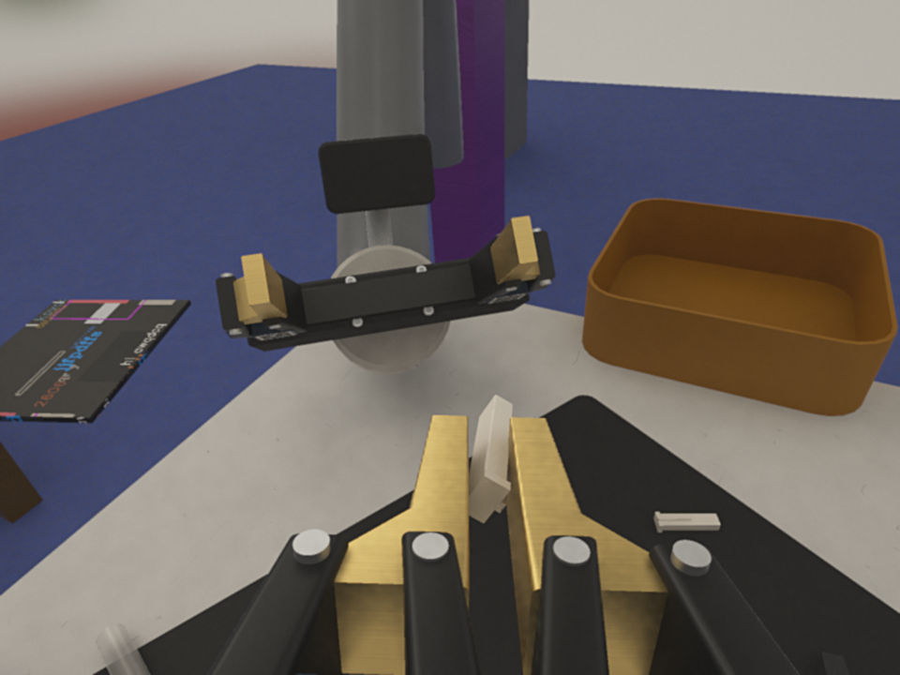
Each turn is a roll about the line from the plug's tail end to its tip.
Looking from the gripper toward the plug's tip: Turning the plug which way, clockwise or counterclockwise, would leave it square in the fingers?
Counterclockwise
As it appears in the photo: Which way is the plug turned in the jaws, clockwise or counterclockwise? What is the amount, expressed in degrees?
28.7° clockwise
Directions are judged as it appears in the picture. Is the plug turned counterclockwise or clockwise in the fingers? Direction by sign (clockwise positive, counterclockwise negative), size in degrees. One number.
28.7
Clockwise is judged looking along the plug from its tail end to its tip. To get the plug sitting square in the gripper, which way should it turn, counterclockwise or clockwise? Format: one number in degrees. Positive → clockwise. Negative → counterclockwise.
-28.7
